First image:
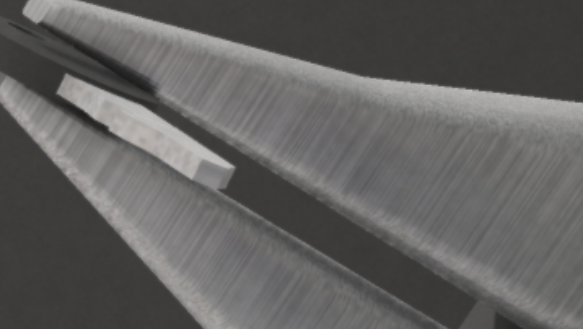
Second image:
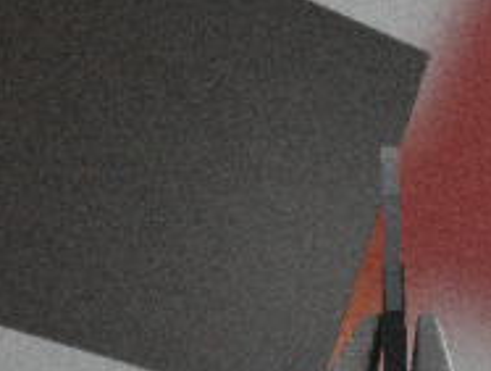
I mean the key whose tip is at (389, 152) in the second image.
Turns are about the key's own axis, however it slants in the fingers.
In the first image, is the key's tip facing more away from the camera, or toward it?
toward
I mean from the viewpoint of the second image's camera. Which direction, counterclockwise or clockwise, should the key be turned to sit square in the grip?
clockwise
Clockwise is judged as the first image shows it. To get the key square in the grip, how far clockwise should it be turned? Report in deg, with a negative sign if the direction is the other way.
+7
